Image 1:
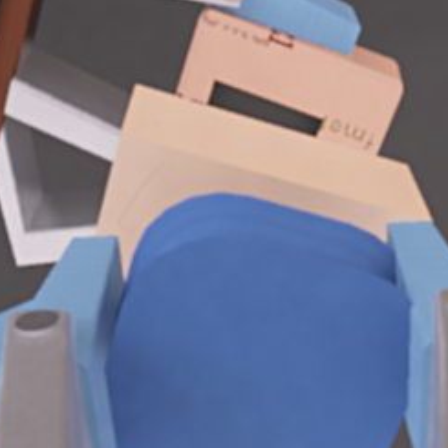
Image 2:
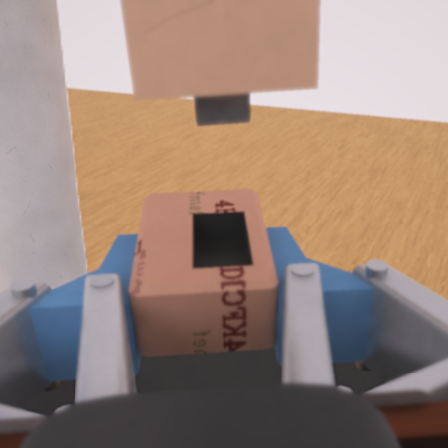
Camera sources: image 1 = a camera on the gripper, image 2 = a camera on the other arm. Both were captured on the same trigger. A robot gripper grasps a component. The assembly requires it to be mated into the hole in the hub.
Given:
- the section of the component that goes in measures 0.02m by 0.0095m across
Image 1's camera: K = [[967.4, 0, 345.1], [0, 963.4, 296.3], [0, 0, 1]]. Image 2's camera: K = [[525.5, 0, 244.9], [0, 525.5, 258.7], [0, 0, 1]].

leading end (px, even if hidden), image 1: (252, 181)
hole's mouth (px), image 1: (259, 127)
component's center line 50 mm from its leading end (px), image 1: (259, 321)
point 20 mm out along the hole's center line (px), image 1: (252, 161)
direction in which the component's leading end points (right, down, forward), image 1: [-0.10, -0.47, 0.88]
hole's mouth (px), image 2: (220, 237)
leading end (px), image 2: (219, 111)
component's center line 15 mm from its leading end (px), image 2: (214, 25)
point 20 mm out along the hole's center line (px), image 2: (217, 150)
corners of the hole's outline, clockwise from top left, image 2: (192, 213), (244, 210), (253, 265), (192, 269)
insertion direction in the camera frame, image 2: [0.01, 0.83, 0.56]
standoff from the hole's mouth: 27.5 mm
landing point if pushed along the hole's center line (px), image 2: (224, 235)
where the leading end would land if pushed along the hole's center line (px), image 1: (262, 132)
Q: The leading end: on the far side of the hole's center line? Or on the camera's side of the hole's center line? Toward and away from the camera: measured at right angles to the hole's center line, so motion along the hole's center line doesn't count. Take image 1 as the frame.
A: far side
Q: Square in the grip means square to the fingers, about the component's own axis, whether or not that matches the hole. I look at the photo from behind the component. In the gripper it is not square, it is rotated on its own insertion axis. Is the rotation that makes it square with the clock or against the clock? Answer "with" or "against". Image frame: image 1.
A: against
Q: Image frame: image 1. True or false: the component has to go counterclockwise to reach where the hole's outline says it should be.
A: False.
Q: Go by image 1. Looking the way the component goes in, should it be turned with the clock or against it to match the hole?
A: With it
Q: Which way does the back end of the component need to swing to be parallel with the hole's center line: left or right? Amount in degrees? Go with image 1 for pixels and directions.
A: left, 5.3 degrees
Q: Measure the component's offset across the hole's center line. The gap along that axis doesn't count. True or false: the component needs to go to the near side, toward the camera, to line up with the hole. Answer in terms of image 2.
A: True
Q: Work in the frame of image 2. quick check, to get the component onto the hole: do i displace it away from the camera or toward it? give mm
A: toward the camera, 0.9 mm
